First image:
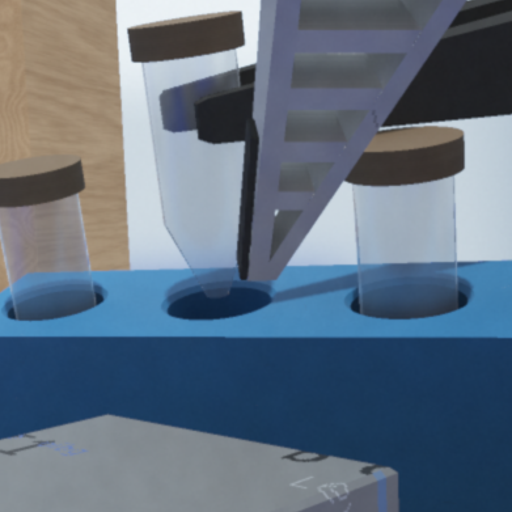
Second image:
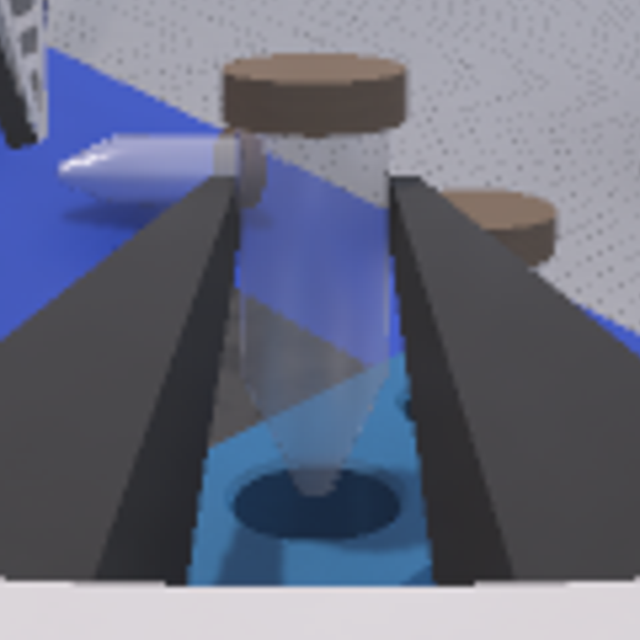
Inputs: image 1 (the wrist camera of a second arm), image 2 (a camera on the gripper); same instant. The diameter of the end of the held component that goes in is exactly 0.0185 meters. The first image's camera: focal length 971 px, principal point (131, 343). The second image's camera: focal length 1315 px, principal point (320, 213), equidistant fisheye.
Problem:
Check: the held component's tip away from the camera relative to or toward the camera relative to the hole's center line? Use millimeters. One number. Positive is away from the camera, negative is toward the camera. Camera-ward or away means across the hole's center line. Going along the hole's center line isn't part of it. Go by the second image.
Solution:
0.1

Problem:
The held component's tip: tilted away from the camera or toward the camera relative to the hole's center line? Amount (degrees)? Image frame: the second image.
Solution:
0°

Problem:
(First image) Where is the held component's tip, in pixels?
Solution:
(217, 294)

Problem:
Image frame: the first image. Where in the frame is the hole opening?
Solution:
(218, 299)

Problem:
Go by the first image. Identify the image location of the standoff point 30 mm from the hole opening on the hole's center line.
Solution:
(201, 158)

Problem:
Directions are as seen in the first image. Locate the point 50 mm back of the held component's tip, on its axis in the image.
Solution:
(187, 48)

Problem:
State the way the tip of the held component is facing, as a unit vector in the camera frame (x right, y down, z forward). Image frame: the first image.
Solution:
[0.15, 0.93, 0.35]

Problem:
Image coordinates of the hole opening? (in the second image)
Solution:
(316, 496)

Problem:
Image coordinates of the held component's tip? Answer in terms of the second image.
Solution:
(314, 487)

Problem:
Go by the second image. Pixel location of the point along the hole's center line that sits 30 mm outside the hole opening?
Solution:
(315, 280)

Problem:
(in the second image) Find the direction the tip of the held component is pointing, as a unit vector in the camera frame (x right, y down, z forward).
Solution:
[0.00, 0.96, 0.27]

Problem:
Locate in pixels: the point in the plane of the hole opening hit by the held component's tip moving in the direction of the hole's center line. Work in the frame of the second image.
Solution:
(314, 495)

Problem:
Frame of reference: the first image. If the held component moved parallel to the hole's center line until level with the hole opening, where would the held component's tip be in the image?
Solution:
(218, 299)
